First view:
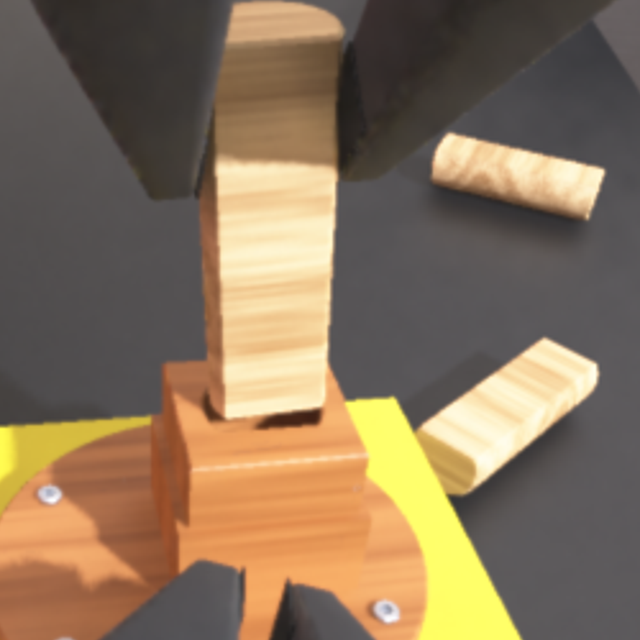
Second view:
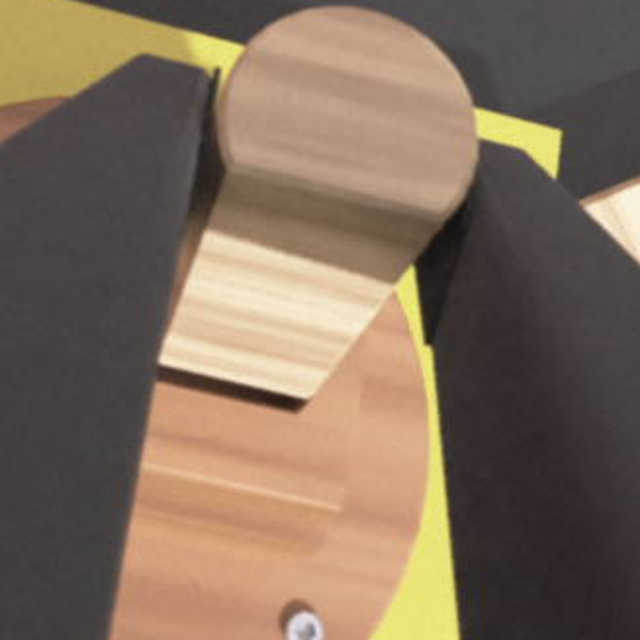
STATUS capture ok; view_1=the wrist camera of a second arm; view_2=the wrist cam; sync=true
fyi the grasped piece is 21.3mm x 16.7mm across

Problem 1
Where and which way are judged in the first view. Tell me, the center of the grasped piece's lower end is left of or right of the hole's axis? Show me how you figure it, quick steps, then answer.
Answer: Leading end at (266, 395), hole at (262, 406)
Gap along the axis ≈ 2.0 mm
Pushed straight in, it lands at (266, 403)
Its miss has a component of 3.6 px right
Scale that way ≈ 5.38 px/mm
Offset = 3.6 / 5.38 = 0.7 mm
Final answer: right
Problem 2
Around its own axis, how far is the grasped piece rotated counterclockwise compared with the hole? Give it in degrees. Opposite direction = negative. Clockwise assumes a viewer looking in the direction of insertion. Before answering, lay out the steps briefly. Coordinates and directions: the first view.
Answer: Across its leading end, its midline runs from (213, 401) to (319, 388)
Matched to the hole, that would run from (213, 402) to (319, 387)
So it's rolled about 2° clockwise
Final answer: -2
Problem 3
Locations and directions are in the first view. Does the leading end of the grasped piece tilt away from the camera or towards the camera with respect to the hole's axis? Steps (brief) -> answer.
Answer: Leading end at (266, 395)
50 mm back along its center line: (267, 124)
If it were straight, that would be at (294, 122)
The difference has a component of 3.6 px towards the camera
At about 2.65 px/mm, that's 3.6 / 2.65 = 1.4 mm
Its tail end leans asin(1.4 / 50) = 2° that way, so its leading end points away from the camera
Final answer: away
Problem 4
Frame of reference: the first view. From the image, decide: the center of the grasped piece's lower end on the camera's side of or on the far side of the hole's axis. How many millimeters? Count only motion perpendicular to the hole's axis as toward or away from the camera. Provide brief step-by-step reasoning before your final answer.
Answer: The first view: leading end at (266, 395), hole at (262, 406)
The second view: leading end at (243, 330), hole at (231, 338)
Let g be the gap along the axis, d the offset away from the first view's camera, and s the offset to the right in the first view
s ≈ 0.7 mm
In the first view it looks 2.1 mm out along the axis: 0.8 g + 0.6 d = 2.1
In the second view it looks 1.6 mm out along the axis: 0.31 g + 0.92 d + 0.22 s = 1.6
Solving: g = 1.9 mm, d = 0.9 mm
Final answer: far side, 0.9 mm
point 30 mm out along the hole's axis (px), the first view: (276, 259)
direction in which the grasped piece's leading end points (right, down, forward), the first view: [0.01, 0.70, 0.72]
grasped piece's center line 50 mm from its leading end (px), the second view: (320, 181)
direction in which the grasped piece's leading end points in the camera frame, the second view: [-0.17, 0.42, 0.89]
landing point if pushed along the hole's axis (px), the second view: (239, 334)
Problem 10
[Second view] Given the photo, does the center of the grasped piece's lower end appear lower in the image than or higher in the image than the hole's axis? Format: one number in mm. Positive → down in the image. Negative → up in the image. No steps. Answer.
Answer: -0.5
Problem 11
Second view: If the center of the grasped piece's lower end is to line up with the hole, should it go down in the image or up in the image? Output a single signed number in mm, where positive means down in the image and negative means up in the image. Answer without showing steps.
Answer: +0.5
